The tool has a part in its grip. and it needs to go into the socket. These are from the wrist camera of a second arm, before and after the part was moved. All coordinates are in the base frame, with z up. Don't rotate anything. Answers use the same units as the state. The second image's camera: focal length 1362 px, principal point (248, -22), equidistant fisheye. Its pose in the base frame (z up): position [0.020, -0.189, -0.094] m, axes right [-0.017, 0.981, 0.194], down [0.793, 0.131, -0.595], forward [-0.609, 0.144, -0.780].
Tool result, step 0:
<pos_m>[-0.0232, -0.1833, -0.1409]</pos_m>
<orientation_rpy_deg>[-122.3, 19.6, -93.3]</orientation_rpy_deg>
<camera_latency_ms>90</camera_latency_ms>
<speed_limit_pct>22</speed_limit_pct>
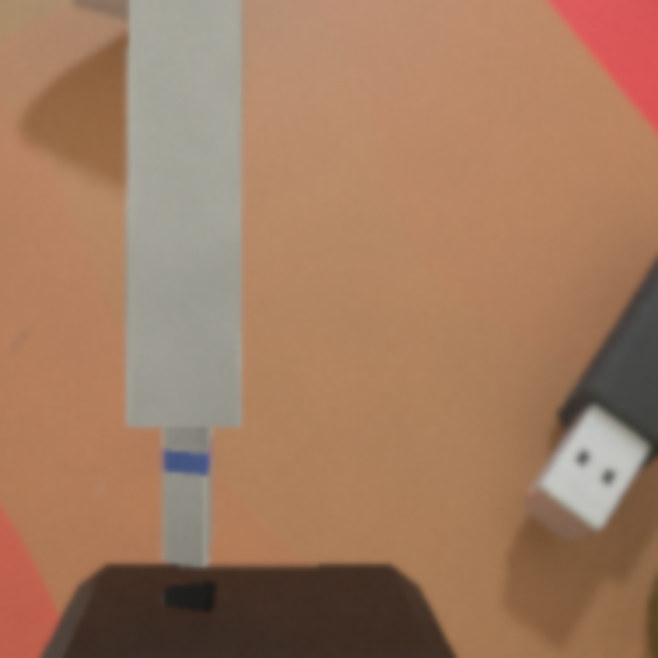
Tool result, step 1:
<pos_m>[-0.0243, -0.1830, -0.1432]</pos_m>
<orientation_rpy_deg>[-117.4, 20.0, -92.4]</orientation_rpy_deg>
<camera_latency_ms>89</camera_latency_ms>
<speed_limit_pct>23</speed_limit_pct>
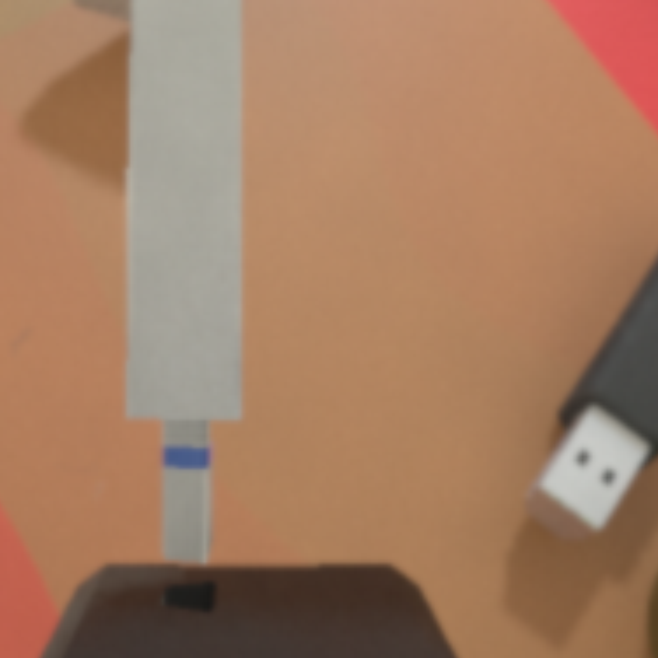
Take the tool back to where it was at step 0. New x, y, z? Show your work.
Now at [-0.0243, -0.1830, -0.1432]
Move by [0.0011, -0.0003, 0.0023]
x: -0.0243 + 0.0011 = -0.0232
y: -0.1830 - 0.0003 = -0.1833
z: -0.1432 + 0.0023 = -0.1409
So: [-0.0232, -0.1833, -0.1409]
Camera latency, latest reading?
89 ms
